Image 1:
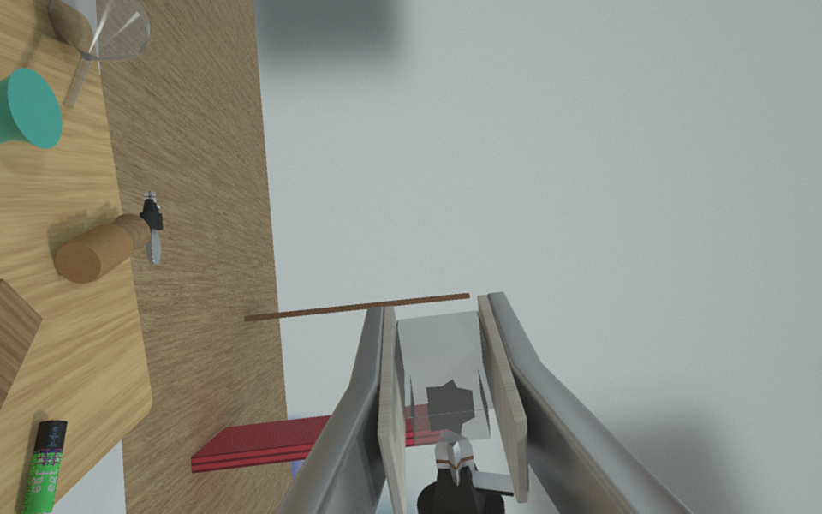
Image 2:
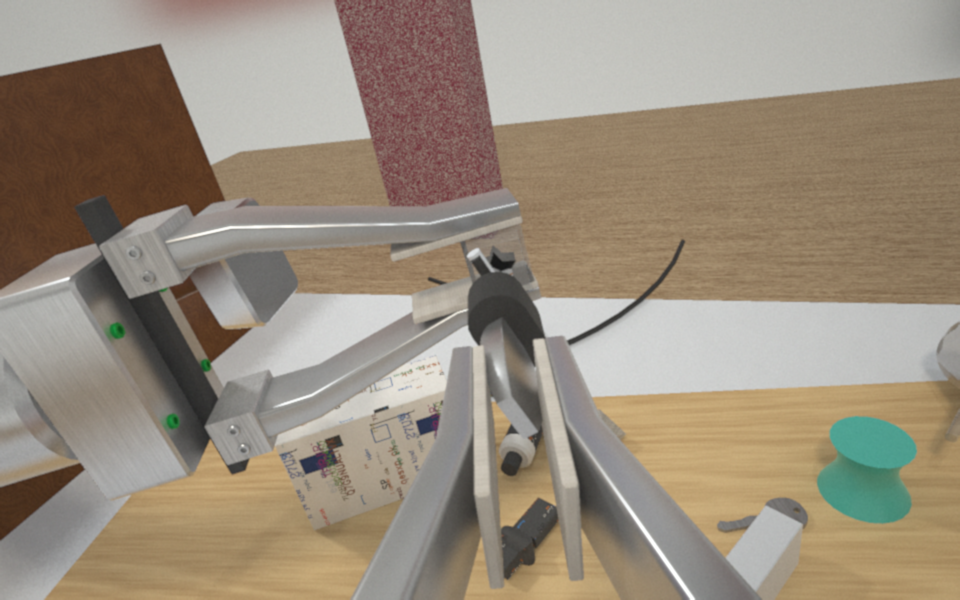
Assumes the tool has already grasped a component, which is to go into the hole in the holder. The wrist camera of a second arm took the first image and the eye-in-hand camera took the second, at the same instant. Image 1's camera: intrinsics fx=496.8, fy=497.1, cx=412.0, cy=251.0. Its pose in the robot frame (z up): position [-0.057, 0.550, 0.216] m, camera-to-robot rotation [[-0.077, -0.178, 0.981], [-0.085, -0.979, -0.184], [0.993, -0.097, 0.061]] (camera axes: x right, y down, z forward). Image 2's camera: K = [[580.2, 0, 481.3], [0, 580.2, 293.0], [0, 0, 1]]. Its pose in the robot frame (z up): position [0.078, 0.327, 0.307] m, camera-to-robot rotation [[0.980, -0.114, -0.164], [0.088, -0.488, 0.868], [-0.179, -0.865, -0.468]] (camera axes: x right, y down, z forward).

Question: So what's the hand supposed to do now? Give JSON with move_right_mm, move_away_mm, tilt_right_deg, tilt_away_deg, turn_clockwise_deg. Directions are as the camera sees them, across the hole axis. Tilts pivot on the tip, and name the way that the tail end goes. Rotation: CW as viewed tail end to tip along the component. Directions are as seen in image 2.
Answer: {"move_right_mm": -0.4, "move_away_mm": 0.0, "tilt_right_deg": 0, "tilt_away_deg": 0, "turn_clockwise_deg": 18}

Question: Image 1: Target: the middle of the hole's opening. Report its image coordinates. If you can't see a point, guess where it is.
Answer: [450, 419]

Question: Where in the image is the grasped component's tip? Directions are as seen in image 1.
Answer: [451, 436]

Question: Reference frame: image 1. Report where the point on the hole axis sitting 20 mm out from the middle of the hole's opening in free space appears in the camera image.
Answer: [458, 485]

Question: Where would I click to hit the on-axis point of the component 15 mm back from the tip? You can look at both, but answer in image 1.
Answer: [457, 485]

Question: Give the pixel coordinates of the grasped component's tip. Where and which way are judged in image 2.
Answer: [500, 278]

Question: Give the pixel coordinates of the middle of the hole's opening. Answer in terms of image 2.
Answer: [498, 271]

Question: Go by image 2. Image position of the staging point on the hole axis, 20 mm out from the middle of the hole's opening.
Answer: [501, 299]

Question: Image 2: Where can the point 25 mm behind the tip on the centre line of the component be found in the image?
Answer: [505, 316]

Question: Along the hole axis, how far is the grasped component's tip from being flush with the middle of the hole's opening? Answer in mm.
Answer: 5.4 mm

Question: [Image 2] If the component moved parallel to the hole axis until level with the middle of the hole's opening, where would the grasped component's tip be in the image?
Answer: [499, 271]

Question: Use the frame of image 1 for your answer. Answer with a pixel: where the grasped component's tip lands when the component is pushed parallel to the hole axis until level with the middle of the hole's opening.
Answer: [449, 418]
